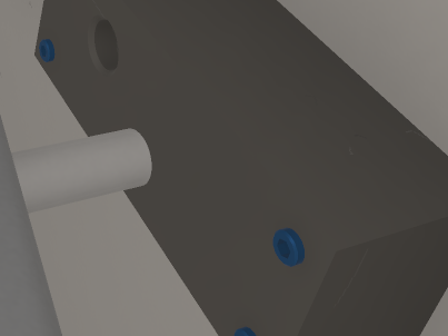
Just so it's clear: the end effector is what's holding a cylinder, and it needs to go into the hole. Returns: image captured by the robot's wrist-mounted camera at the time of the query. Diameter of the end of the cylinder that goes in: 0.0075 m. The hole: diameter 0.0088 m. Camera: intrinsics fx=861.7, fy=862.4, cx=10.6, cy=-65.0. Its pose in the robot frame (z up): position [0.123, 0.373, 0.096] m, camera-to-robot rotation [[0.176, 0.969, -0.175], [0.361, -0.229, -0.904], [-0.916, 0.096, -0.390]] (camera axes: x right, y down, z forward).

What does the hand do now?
Tilt the cylinder's tail end 4° away from the camera, pivoting on its tip. Move the cylinder 17 mm up in the image and 25 mm away from the camera. Then guide it straight in.
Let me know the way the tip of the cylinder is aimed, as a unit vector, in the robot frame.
[0.01, -0.07, -1.00]
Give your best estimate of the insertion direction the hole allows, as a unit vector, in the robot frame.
[0.00, 0.00, -1.00]
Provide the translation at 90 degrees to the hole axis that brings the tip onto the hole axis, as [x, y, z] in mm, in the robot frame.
[-16.1, -25.9, 0.0]
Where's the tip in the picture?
[134, 157]
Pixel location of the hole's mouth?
[102, 45]
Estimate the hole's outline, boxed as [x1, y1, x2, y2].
[90, 19, 115, 71]
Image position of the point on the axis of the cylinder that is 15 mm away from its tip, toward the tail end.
[36, 179]
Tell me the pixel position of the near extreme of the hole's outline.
[114, 41]
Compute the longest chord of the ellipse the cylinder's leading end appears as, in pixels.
59 px
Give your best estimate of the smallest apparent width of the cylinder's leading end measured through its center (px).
30 px
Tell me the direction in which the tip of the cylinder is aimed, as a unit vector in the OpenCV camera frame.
[0.89, -0.07, 0.45]
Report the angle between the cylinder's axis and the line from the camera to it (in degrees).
57°
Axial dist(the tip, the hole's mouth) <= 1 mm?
No
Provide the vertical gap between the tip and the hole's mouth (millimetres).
12 mm
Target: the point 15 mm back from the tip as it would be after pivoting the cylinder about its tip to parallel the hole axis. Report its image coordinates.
[32, 180]
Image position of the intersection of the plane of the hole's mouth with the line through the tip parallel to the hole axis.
[210, 139]
